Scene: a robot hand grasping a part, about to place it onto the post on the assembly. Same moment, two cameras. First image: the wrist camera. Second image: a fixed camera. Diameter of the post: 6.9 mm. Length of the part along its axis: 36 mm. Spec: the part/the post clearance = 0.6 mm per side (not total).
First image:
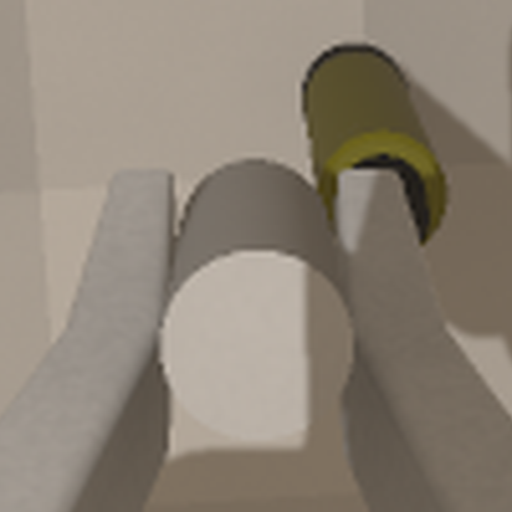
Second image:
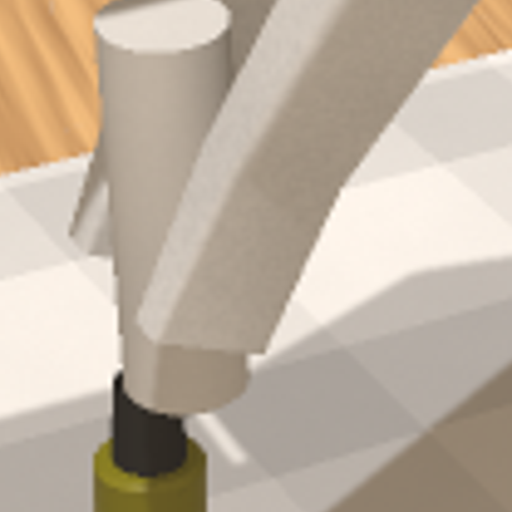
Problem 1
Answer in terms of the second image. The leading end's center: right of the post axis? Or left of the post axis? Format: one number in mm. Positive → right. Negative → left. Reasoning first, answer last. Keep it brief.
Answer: Leading end at (187, 381), post at (145, 330)
Gap along the axis ≈ 0.7 mm
Pushed straight on, it lands at (187, 387)
Its miss has a component of 39.8 px right
Scale that way ≈ 11.39 px/mm
Offset = 39.8 / 11.39 = 3.5 mm
Answer: 3.5
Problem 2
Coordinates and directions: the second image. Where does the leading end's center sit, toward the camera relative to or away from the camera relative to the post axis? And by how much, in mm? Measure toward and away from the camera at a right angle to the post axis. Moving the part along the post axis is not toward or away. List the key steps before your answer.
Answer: The second image: leading end at (187, 381), post at (145, 330)
The first image: leading end at (254, 233), post at (393, 235)
Let g be the gap along the axis, d the offset away from the second image's camera, and s the offset to the right in the second image
s ≈ 3.5 mm
In the second image it looks -4.6 mm out along the axis: 0.84 g + 0.54 d = -4.6
In the first image it looks -9.7 mm across the axis (right is positive): 0.79 d - 0.61 s = -9.7
Solving: g = 0.7 mm, d = -9.6 mm
Answer: toward, 9.6 mm
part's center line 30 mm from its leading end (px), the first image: (256, 323)
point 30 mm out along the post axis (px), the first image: (424, 345)
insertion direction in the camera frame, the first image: [0.00, -0.14, 0.99]
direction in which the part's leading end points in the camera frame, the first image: [0.00, -0.10, 1.00]
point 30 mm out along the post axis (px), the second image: (137, 32)
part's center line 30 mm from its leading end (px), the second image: (166, 81)
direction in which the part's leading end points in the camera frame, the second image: [-0.02, 0.83, 0.56]
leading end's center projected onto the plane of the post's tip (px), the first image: (254, 231)
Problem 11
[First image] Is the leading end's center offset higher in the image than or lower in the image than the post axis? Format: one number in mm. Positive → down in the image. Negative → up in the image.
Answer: -0.3
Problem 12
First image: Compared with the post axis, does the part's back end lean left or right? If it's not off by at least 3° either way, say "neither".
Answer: neither
